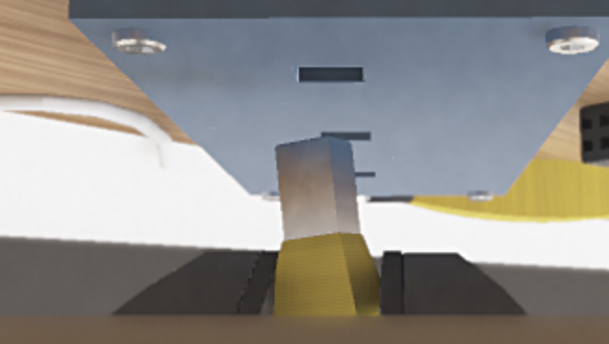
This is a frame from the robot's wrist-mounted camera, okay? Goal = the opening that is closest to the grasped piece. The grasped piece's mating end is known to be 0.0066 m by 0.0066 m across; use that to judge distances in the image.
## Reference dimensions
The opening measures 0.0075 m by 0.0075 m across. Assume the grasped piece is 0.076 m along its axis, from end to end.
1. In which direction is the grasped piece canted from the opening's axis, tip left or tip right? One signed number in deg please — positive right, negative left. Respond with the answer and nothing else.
-6
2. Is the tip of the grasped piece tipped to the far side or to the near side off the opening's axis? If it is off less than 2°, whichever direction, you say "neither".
neither
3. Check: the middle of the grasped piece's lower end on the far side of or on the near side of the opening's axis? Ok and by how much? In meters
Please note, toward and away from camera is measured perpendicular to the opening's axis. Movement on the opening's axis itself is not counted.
Far side, 0.003 m
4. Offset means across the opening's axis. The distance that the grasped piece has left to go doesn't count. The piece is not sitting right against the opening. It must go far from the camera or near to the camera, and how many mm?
Near to the camera, by 3 mm.
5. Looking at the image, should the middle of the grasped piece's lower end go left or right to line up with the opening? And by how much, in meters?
Right, 0.002 m
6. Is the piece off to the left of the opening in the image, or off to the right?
It's off to the left.
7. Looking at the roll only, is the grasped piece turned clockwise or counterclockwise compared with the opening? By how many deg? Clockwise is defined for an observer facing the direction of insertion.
Counterclockwise, 21°
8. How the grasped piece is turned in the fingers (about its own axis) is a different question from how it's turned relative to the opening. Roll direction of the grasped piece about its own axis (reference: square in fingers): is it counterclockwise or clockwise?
Counterclockwise
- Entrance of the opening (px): x=329, y=75
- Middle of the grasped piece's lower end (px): x=313, y=143
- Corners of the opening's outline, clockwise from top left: x=293, y=67, x=361, y=67, x=363, y=82, x=298, y=82
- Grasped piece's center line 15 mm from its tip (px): x=327, y=276
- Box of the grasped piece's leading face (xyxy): [274, 135, 351, 150]
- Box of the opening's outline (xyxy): [293, 67, 363, 82]
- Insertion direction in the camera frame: [0.00, -0.97, 0.23]
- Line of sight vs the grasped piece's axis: 81°
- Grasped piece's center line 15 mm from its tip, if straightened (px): x=311, y=277
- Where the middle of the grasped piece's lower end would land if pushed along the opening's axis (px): x=314, y=80
